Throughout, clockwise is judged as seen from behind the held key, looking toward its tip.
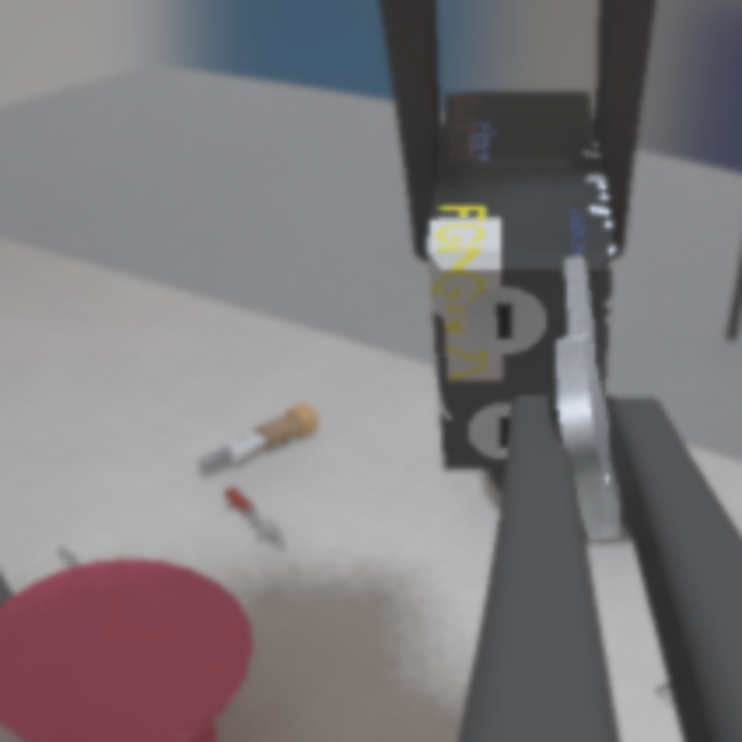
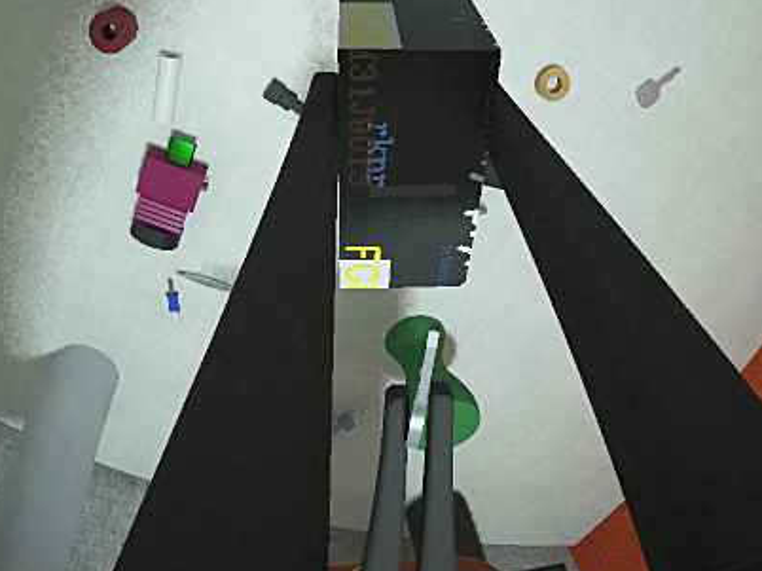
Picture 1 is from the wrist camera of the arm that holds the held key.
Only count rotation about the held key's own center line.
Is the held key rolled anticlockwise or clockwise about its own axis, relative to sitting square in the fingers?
anticlockwise
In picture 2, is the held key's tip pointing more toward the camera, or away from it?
toward
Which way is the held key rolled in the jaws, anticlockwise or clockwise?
anticlockwise
